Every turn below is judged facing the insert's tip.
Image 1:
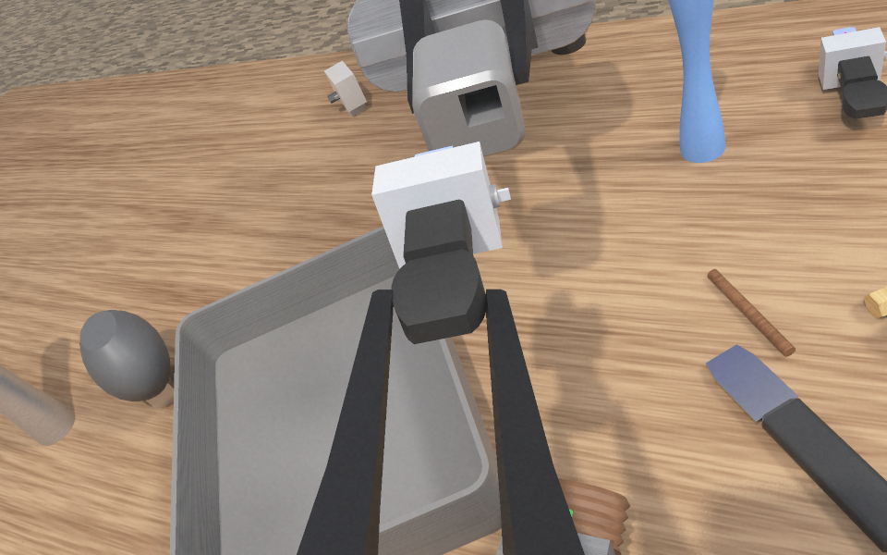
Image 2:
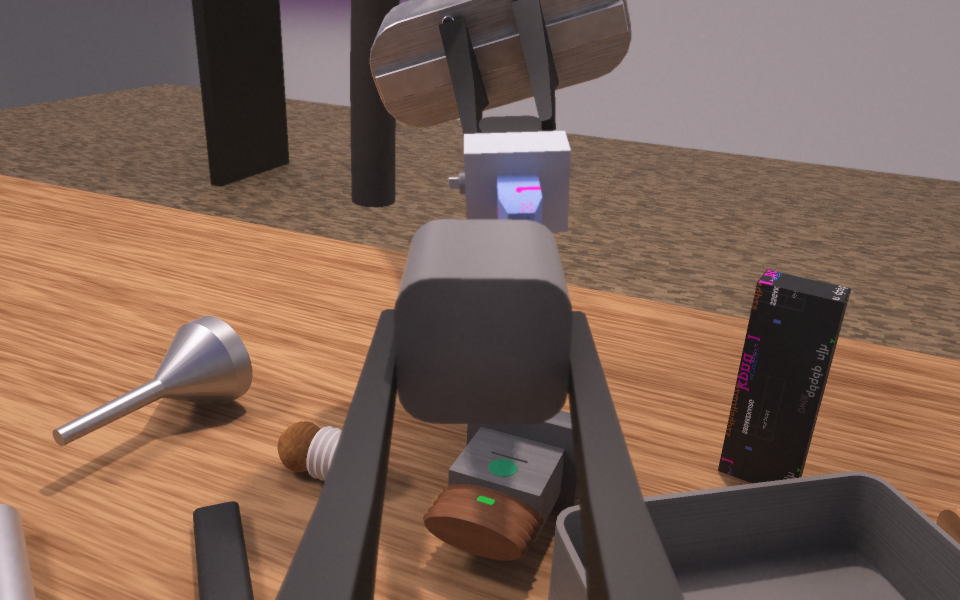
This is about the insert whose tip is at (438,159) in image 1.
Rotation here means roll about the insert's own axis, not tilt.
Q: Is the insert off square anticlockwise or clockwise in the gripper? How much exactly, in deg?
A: Clockwise, 15°
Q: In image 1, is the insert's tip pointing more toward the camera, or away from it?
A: Away
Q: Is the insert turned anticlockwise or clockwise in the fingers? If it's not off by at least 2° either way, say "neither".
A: Clockwise
